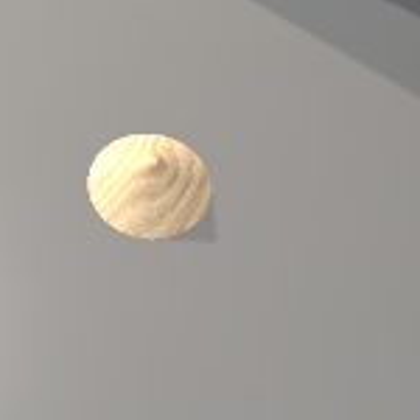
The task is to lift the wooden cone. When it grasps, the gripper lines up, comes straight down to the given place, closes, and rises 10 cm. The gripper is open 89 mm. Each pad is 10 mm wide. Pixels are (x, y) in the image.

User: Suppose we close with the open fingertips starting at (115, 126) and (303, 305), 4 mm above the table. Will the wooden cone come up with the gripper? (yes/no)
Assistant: no
